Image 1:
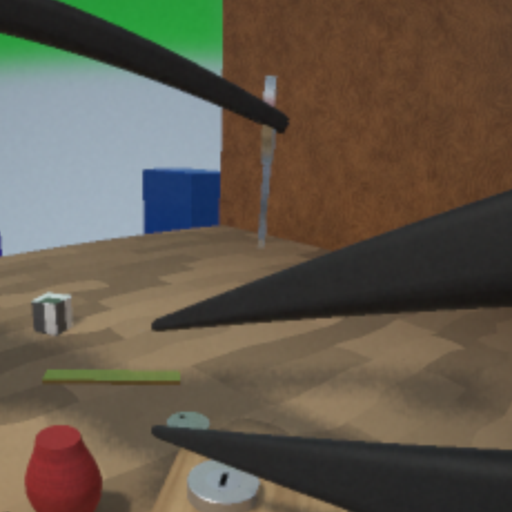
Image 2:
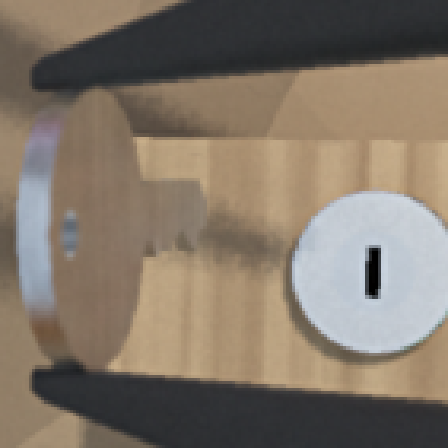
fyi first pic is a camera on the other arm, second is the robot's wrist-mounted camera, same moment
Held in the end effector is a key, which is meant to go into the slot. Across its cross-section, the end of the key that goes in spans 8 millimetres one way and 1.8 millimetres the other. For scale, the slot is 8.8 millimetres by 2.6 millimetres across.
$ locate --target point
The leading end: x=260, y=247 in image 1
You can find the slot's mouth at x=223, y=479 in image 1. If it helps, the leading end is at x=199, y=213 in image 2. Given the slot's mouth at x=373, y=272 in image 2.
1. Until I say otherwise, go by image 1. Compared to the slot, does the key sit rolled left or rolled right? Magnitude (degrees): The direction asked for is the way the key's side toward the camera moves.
2° right
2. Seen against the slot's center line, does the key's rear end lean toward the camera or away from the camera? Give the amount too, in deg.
3° away
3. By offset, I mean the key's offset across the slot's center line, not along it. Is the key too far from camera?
No
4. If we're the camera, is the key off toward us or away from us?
toward us
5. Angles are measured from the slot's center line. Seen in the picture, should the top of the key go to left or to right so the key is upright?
left
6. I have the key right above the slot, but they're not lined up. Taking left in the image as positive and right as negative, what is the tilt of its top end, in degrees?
-2°
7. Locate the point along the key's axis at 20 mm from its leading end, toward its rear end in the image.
x=266, y=179
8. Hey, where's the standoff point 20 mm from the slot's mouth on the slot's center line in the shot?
x=227, y=435
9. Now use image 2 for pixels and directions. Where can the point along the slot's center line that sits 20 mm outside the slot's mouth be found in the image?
x=355, y=275
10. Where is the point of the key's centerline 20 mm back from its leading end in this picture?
x=144, y=221
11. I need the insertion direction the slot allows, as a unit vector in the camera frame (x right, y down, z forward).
[0.35, 0.00, 0.94]
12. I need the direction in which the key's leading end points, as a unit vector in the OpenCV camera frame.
[0.37, -0.05, 0.93]
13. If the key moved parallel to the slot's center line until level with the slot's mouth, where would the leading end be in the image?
x=332, y=218
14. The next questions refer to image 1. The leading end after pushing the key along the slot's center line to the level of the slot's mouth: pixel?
x=238, y=496
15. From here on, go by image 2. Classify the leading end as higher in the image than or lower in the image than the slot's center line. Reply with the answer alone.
higher
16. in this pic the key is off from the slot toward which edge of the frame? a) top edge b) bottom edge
a
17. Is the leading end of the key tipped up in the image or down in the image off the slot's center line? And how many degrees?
3° up
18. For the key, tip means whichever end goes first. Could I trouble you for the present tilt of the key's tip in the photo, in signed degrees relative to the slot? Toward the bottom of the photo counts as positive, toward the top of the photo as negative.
-3°
